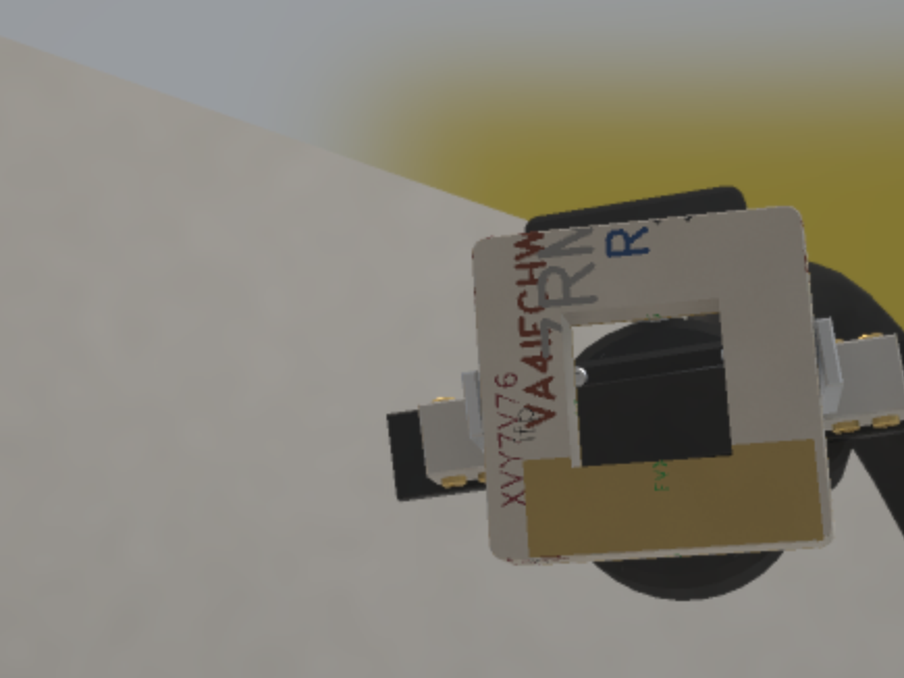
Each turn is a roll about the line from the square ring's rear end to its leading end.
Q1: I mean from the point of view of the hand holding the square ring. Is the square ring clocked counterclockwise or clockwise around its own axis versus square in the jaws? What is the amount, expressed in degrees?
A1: 4 degrees counterclockwise
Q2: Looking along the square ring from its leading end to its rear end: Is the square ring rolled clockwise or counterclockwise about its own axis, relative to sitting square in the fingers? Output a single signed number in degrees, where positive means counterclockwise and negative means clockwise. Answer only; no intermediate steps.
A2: -4
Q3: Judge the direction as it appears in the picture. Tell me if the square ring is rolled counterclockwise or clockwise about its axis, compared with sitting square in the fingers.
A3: Clockwise
